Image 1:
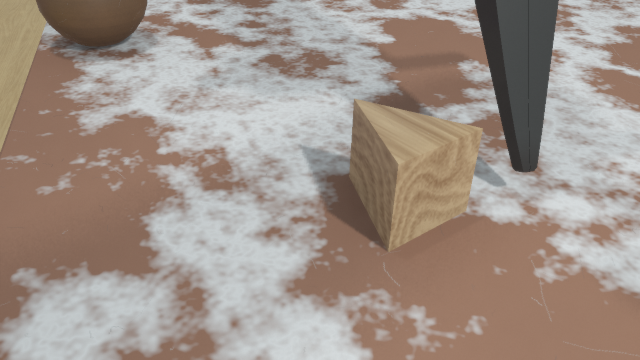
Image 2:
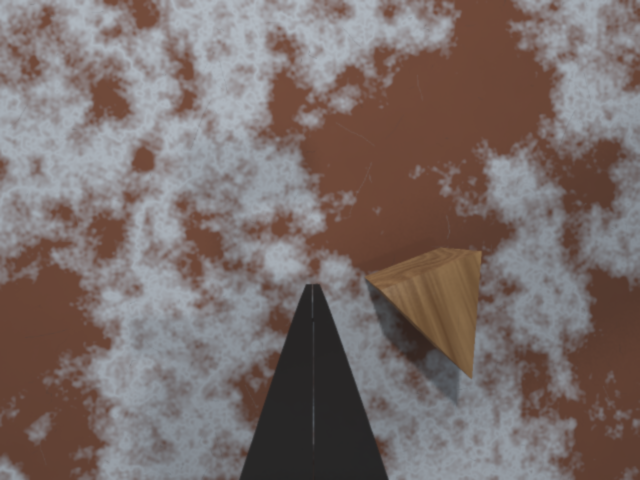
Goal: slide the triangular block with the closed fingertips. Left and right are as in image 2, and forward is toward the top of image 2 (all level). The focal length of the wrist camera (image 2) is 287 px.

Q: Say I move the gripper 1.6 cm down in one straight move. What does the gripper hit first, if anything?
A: The table

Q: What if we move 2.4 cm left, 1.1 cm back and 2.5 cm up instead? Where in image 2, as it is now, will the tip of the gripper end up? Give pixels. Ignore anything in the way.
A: (247, 329)
